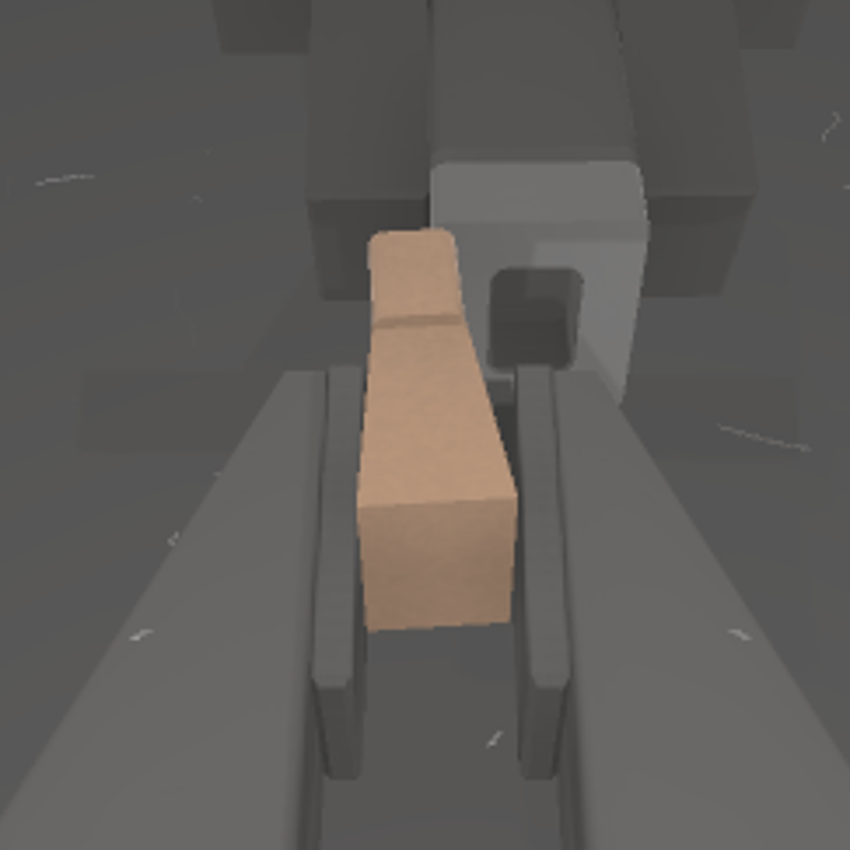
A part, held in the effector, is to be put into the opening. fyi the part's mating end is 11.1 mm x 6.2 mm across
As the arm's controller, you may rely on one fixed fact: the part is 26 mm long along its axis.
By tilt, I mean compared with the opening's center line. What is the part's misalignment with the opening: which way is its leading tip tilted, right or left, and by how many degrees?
Left, 3 degrees
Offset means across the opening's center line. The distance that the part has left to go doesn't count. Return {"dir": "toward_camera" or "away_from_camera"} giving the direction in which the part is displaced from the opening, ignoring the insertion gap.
{"dir": "toward_camera"}
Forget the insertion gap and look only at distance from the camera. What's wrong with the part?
Too close to the camera.
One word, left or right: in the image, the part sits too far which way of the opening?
left
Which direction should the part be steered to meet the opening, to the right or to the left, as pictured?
It should be steered to the right.
